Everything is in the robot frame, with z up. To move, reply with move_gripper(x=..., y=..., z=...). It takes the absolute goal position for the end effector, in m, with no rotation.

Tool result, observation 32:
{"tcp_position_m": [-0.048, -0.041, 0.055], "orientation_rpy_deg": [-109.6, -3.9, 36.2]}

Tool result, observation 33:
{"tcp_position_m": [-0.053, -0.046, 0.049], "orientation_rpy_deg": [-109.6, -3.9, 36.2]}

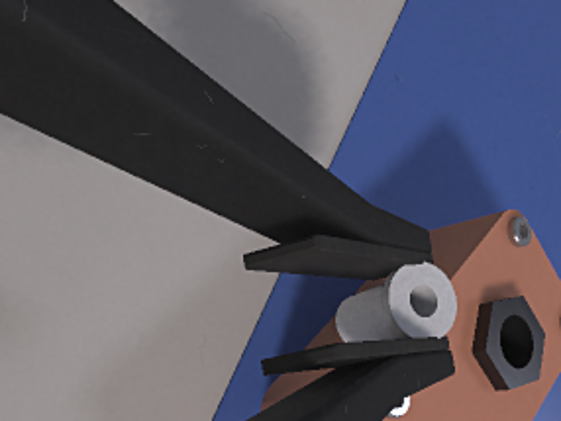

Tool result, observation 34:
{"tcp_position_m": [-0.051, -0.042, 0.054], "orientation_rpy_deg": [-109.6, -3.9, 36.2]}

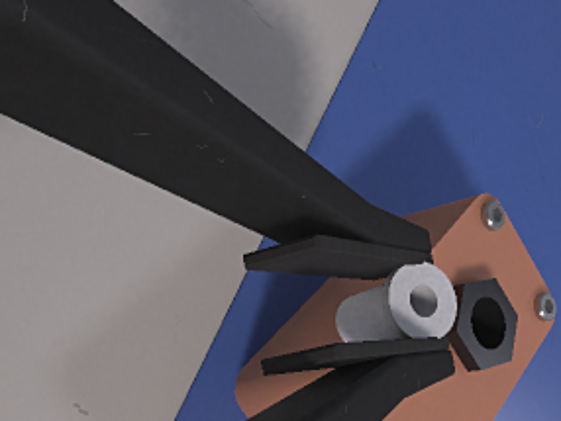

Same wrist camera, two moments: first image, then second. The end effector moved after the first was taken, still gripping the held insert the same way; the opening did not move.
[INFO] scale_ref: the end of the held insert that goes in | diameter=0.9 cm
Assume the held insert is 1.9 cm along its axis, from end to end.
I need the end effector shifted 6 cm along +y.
move_gripper(x=-0.051, y=0.018, z=0.054)
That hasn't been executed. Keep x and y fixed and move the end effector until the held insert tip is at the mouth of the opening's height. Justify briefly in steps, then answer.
Now at [-0.051, -0.042, 0.054]
Move by [0.000, 0.000, -0.007]
x: -0.051 + 0.000 = -0.051
y: -0.042 + 0.000 = -0.042
z: 0.054 - 0.007 = 0.047
Answer: move_gripper(x=-0.051, y=-0.042, z=0.047)
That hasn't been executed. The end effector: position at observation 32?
[-0.048, -0.041, 0.055]
